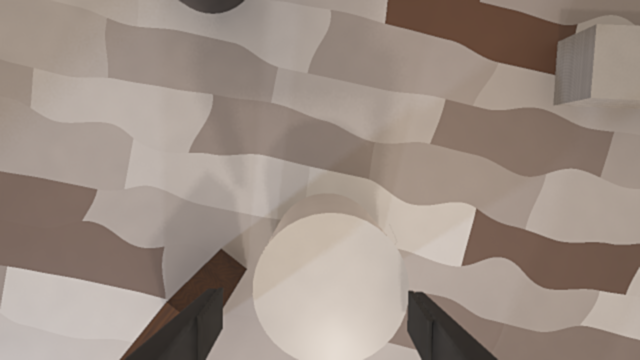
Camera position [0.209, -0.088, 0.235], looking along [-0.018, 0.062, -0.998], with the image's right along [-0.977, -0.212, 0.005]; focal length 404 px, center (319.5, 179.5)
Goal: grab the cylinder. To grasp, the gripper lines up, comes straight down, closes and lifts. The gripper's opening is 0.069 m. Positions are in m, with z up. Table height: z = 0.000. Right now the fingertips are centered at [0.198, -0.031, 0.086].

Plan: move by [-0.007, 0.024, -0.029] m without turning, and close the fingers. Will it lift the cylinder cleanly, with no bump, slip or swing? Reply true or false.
false
